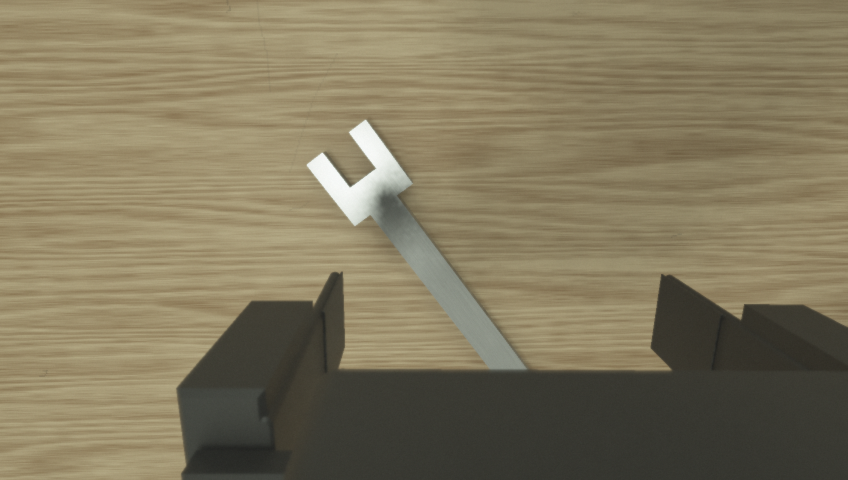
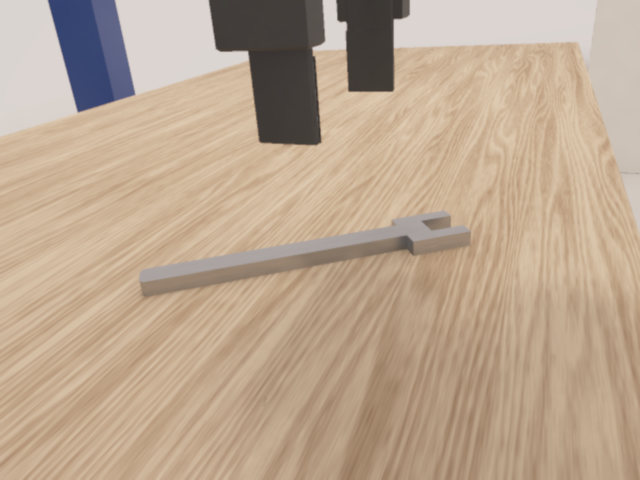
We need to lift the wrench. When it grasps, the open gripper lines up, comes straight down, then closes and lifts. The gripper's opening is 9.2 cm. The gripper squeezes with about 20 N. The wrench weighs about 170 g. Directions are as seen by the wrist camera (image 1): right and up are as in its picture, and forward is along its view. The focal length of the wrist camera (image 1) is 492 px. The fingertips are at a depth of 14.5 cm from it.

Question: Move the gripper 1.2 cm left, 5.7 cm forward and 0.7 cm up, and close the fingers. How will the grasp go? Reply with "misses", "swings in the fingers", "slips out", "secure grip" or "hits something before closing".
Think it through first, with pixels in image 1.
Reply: Open fingertips: [338, 272] and [562, 274]
Their height above the table: 2.2 cm
Way in: clear.
Between the pads: nothing. They close 1.4 cm short of it.
Answer: misses
